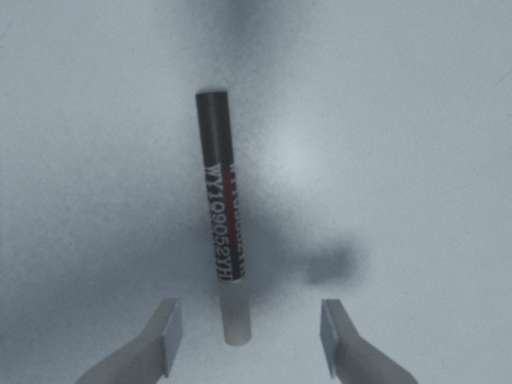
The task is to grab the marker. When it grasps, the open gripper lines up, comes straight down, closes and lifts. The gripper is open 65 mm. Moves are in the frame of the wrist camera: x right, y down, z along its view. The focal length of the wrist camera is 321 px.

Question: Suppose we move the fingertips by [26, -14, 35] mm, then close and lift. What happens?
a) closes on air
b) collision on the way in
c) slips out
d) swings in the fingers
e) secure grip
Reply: b

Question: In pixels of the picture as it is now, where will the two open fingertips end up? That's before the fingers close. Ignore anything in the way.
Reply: [240, 269] and [353, 269]

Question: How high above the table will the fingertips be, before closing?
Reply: 4 mm

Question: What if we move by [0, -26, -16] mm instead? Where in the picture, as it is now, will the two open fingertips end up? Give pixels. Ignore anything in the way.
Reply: [173, 269] and [328, 270]

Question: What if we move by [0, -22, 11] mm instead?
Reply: [187, 264] and [315, 264]

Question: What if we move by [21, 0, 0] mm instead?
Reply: [226, 316] and [364, 317]
